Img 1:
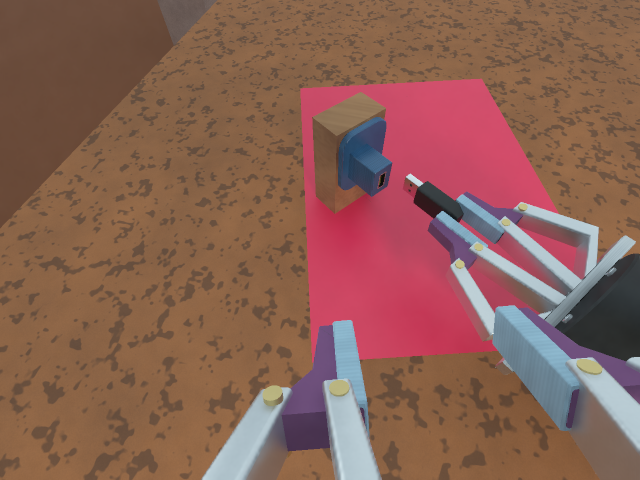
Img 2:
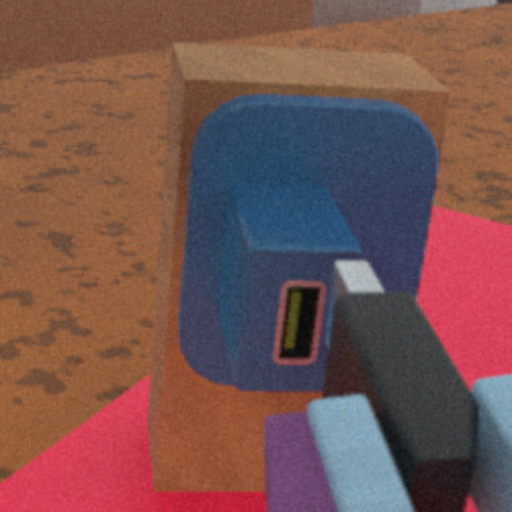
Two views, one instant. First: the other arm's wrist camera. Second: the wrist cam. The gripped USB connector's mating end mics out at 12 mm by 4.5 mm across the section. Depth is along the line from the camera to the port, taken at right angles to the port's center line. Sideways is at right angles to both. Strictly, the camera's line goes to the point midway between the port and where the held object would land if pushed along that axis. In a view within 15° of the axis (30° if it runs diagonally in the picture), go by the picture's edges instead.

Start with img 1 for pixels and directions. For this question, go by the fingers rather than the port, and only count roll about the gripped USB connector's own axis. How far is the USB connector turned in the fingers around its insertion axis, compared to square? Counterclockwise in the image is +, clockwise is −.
-7°
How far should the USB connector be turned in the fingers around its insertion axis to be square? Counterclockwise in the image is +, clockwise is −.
7°
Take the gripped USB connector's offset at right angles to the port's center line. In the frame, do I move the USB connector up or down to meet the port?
down
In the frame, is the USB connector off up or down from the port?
up
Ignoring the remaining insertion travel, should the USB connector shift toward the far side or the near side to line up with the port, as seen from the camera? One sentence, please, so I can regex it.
It should shift toward the far side.
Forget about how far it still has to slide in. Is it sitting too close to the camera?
Yes
